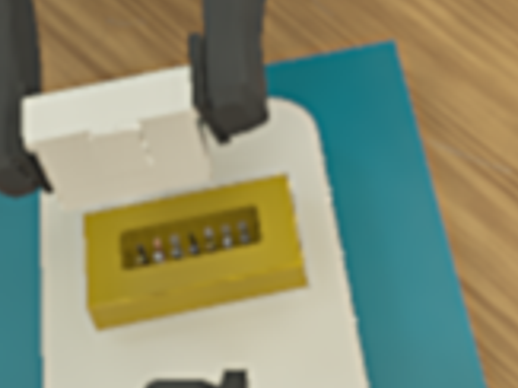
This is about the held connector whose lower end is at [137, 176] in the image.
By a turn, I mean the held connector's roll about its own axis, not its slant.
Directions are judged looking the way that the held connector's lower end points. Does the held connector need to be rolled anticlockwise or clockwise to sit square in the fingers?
Clockwise
